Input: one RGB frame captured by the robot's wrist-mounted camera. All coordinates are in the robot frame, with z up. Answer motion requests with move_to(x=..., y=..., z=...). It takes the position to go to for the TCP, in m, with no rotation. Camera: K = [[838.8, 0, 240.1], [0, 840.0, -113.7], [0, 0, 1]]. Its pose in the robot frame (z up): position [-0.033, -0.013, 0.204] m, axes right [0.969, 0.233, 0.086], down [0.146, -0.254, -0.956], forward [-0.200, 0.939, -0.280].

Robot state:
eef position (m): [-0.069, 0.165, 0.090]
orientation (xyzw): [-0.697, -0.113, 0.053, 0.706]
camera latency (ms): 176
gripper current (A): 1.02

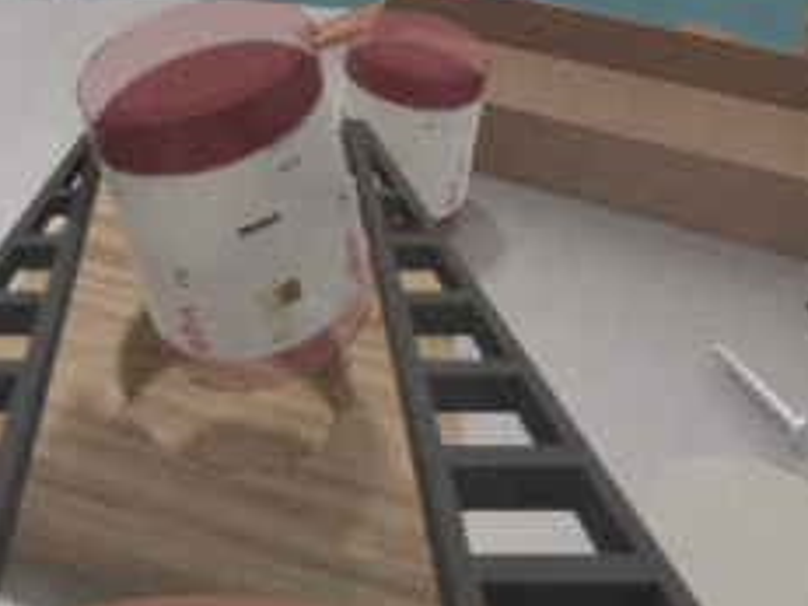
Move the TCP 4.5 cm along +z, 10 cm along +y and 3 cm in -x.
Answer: move_to(x=-0.099, y=0.265, z=0.135)
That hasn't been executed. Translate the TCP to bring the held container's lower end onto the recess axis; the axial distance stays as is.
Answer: move_to(x=-0.076, y=0.171, z=0.090)
